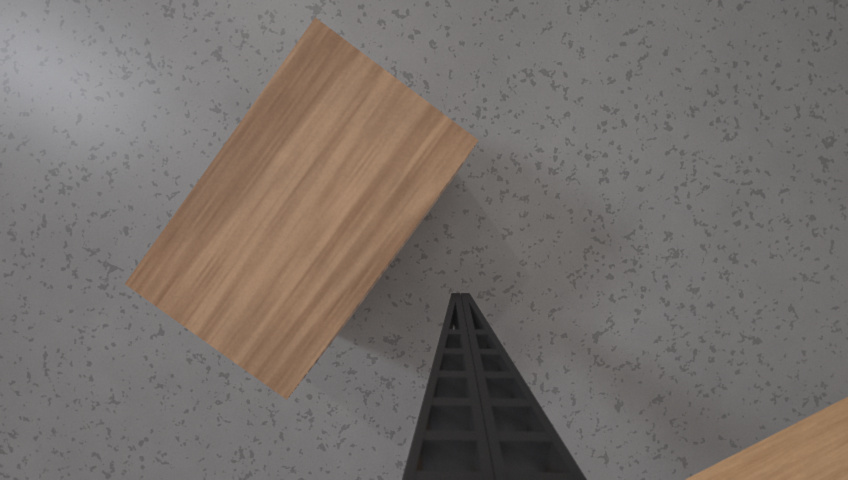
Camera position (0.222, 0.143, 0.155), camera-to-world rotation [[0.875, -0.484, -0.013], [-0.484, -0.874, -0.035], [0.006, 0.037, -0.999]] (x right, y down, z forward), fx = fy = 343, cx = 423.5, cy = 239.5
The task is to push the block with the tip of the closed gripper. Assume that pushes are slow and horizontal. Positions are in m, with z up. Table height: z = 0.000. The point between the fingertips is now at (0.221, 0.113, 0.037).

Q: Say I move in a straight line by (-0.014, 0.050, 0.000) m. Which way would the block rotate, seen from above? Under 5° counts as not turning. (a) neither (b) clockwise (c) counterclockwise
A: c

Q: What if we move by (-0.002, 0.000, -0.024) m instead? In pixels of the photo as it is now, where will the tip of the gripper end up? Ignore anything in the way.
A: (449, 293)

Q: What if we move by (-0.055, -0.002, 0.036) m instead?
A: (282, 454)

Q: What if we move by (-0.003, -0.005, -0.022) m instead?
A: (452, 307)

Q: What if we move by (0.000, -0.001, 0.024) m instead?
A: (471, 327)

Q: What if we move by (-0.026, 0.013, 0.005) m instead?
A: (375, 311)

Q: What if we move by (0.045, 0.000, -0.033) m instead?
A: (540, 238)
